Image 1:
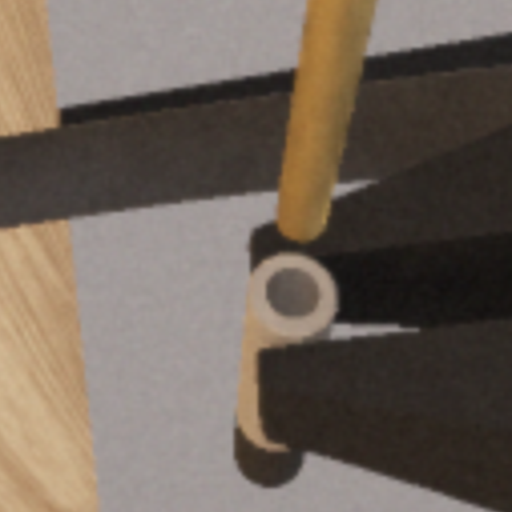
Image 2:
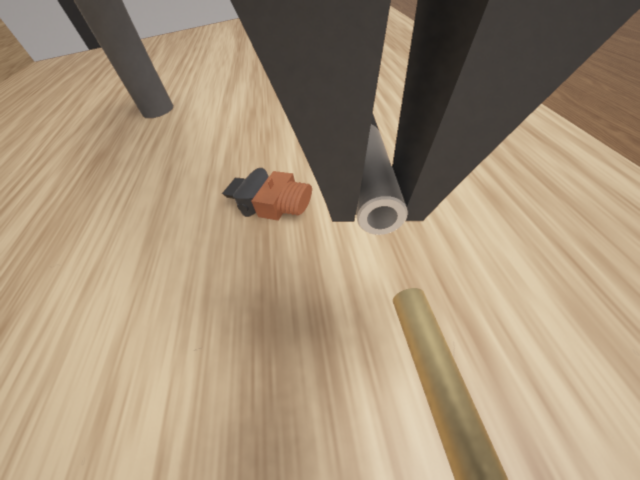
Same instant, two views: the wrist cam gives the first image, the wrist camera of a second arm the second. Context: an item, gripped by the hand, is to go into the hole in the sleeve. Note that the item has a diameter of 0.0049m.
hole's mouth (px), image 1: (292, 292)
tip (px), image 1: (300, 217)
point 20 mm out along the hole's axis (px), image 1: (307, 196)
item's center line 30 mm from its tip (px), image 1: (330, 59)
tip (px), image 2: (408, 297)
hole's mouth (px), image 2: (382, 218)
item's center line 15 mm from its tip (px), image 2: (452, 407)
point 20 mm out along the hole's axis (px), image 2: (403, 306)
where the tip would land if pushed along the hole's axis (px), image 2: (387, 220)
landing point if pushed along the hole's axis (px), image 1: (288, 302)
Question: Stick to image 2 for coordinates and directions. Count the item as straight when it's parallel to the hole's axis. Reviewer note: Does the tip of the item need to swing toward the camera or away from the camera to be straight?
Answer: The tip needs to swing 3° away from the camera.
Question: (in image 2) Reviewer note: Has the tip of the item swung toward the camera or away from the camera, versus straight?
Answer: The tip has swung 3° toward the camera.
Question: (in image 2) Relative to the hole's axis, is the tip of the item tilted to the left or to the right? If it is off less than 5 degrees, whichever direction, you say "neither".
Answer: left
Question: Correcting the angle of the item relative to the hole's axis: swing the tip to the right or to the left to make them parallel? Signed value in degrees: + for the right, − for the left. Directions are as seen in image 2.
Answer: 6
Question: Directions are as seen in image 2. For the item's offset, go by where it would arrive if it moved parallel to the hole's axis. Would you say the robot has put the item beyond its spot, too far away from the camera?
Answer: Yes
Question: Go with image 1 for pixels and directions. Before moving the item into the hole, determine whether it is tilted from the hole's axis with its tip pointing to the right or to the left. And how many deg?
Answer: left, 1 degree
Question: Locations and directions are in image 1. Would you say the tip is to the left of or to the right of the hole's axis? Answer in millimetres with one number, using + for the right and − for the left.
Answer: -0.3
